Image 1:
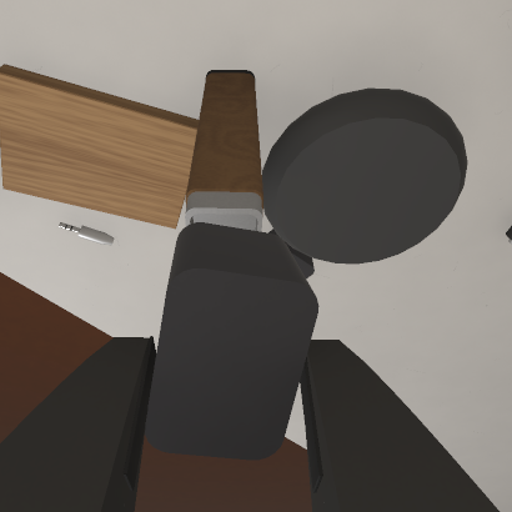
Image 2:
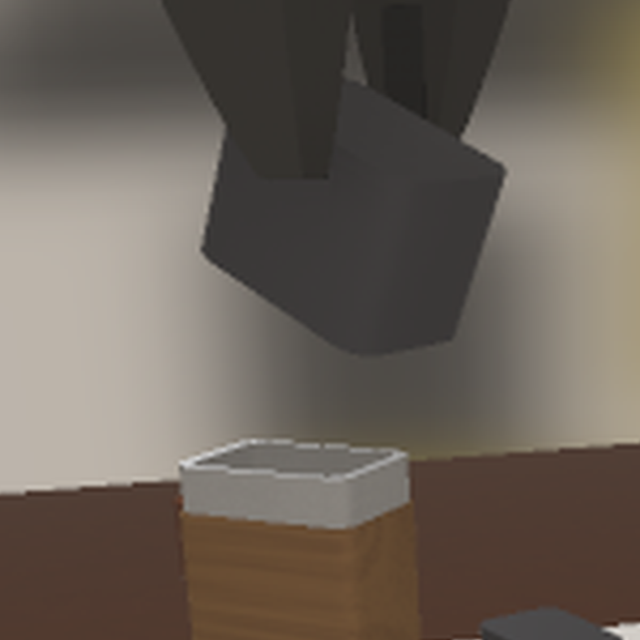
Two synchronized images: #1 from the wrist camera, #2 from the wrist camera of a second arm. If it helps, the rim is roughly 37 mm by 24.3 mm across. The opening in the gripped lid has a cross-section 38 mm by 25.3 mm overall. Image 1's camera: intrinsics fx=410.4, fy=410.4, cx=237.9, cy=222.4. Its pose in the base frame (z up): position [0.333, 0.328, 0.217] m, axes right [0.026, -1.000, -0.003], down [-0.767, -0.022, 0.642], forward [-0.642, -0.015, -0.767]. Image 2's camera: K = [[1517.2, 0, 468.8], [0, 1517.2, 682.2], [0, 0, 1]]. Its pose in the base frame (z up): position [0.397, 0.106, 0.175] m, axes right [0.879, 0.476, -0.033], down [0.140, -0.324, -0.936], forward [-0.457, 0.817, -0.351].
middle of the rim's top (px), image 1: x=224, y=251
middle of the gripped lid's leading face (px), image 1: x=222, y=301
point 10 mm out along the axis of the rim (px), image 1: x=223, y=273
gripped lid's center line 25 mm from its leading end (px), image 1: x=227, y=358
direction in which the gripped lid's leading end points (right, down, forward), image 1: [-0.08, -0.28, 0.96]
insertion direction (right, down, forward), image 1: [0.00, -0.64, 0.77]
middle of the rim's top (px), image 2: x=293, y=458
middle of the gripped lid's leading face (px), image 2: x=328, y=293
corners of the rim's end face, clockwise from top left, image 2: x=170, y=465, x=249, y=439, x=414, y=452, x=343, y=480
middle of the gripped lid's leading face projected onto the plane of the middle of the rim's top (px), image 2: x=339, y=463
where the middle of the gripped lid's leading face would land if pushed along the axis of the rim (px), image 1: x=225, y=228
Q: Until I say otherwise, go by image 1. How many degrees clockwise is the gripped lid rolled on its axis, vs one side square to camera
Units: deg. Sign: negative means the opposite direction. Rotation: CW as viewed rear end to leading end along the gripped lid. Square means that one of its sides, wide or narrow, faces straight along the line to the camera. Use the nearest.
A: 15.1
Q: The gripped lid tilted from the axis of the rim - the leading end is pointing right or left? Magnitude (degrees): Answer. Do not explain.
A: left, 3.5°
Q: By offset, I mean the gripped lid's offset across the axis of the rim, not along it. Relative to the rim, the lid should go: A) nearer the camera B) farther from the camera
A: B
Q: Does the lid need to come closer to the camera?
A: No.
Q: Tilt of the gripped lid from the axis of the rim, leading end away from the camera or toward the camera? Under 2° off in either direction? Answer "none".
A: away
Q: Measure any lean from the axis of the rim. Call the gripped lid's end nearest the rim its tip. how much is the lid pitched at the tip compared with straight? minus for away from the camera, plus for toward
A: -23.6°
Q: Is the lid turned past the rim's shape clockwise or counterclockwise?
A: clockwise
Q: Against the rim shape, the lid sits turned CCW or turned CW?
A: CW
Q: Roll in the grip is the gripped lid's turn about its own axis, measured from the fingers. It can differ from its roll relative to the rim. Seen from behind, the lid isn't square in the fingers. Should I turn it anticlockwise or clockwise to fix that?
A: anticlockwise
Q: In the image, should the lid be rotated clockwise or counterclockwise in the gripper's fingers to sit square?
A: counterclockwise
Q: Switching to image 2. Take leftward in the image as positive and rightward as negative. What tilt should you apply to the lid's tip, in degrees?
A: -16.6°
